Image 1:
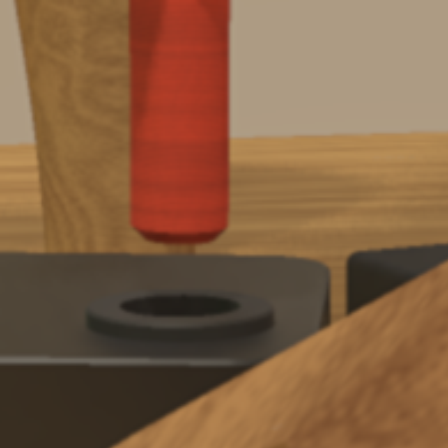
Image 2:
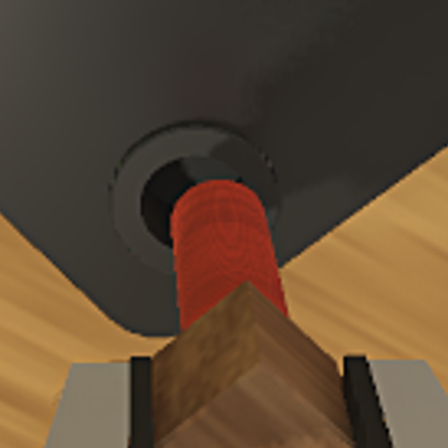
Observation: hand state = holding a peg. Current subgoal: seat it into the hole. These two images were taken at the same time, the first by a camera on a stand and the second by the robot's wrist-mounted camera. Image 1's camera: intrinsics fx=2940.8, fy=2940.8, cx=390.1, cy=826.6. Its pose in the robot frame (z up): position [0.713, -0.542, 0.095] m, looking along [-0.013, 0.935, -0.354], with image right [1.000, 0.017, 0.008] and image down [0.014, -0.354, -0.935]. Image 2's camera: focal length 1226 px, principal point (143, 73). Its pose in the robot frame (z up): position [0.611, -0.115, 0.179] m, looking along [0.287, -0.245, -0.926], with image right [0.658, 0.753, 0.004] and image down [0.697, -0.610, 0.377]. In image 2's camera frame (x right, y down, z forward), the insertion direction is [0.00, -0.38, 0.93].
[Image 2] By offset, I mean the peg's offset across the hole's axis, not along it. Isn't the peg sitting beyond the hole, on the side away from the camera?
No

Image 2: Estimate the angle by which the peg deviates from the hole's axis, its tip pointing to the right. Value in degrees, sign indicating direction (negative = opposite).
-1
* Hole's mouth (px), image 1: (179, 305)
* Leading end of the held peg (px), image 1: (179, 239)
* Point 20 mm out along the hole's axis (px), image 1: (177, 148)
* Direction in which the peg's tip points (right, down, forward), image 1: [-0.02, 0.94, 0.34]
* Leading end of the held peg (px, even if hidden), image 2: (217, 215)
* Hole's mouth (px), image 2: (194, 204)
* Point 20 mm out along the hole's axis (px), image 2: (201, 279)
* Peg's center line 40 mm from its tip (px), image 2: (247, 398)
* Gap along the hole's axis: 7.9 mm
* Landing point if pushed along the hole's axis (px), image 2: (213, 188)
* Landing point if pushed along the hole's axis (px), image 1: (180, 300)
